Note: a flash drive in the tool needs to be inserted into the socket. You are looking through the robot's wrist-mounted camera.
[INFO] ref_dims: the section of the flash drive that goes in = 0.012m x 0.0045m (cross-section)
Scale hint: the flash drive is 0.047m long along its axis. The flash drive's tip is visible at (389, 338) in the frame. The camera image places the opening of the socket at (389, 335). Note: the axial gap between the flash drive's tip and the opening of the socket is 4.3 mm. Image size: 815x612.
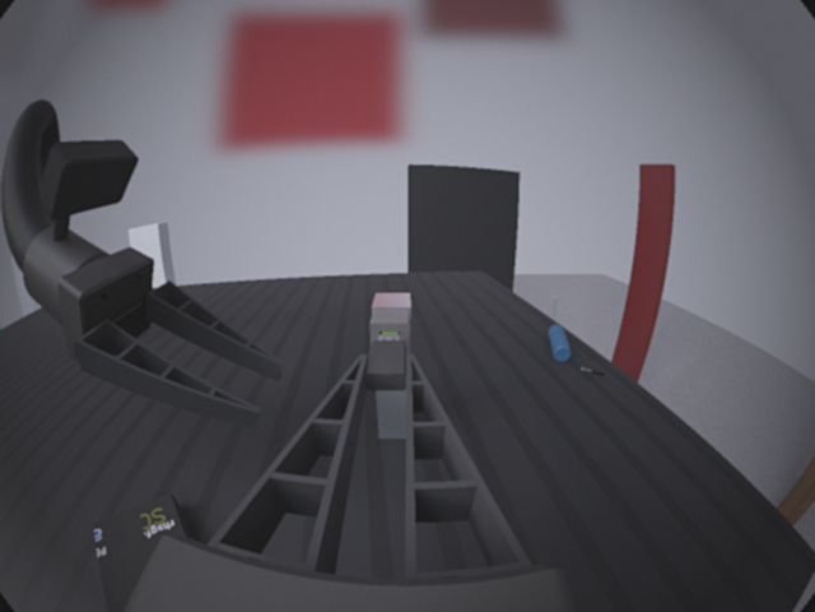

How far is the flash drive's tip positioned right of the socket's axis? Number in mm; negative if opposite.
0.0
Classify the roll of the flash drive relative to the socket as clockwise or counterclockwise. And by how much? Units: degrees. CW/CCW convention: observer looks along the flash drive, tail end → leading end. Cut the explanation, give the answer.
0 degrees
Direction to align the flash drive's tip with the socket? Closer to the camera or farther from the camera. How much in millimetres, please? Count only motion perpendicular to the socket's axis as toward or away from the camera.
0.0 mm
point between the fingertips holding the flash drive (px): (387, 366)
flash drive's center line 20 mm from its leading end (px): (388, 354)
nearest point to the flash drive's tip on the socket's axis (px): (389, 338)
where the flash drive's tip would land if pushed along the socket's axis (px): (389, 335)
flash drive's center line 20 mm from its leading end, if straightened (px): (387, 354)
